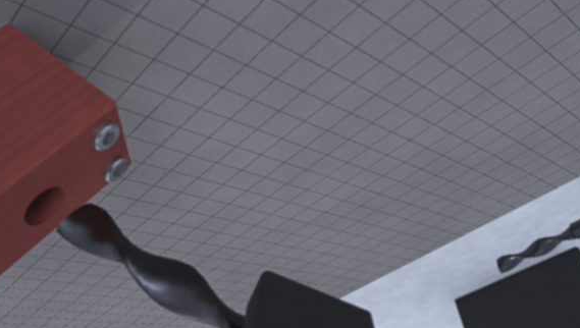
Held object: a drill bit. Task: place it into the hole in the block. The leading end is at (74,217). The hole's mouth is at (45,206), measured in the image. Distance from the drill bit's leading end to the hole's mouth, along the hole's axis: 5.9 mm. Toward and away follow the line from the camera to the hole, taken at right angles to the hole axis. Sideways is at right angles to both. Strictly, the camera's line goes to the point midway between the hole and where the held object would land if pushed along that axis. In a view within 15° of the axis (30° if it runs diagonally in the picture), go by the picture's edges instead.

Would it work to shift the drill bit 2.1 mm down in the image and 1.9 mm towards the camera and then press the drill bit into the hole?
Not yet. Tilt the drill bit's tail end 5° down in the image and 5° away from the camera, pivoting on its leading end. Then make that move, and push it straight in.
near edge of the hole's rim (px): (34,197)
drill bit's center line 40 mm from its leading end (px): (222,317)
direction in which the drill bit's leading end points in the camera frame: [-0.84, -0.46, 0.28]
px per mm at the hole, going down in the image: 5.0
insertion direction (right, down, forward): [-0.80, -0.56, 0.23]
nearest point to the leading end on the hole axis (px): (64,222)
